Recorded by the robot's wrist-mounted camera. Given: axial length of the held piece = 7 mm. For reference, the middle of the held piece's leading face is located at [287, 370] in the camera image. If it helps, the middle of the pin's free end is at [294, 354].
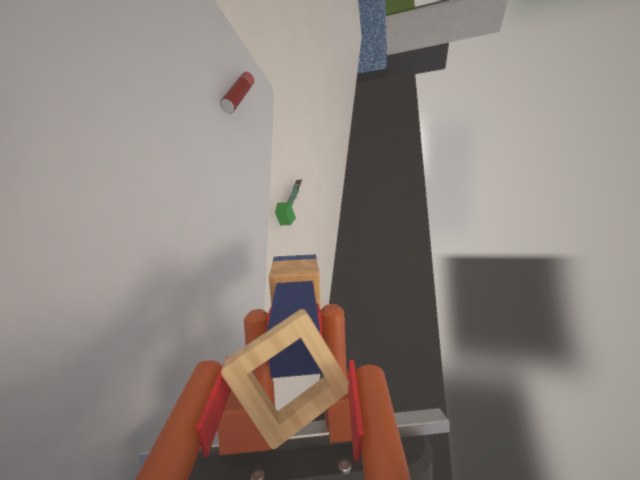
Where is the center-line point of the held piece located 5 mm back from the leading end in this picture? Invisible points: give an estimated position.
[289, 377]
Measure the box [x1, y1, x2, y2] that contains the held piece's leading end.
[222, 307, 346, 435]
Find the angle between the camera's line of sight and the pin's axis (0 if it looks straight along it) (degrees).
38 deg
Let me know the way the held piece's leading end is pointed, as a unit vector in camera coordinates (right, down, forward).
[-0.23, 0.01, 0.97]
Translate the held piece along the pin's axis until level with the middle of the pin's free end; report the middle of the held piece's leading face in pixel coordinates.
[288, 358]
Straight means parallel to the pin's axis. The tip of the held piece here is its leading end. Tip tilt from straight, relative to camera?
15° away from the camera.
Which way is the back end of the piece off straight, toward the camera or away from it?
Toward the camera, by 15°.
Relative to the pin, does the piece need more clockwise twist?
Yes.
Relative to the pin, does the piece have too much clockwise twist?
No.
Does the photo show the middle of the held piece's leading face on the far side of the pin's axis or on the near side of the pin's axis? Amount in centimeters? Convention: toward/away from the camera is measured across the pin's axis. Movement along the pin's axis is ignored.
far side, 0.2 cm
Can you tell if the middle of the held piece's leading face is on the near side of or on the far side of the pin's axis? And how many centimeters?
far side, 0.2 cm
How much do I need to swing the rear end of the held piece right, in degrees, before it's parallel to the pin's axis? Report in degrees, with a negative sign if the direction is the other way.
-8
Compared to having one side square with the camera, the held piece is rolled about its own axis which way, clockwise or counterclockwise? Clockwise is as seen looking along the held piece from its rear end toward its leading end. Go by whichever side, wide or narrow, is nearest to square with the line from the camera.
counterclockwise
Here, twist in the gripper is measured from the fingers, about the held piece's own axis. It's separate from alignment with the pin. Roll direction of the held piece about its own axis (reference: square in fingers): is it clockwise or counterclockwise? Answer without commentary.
counterclockwise
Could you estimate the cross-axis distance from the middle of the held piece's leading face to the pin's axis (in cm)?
0.3 cm
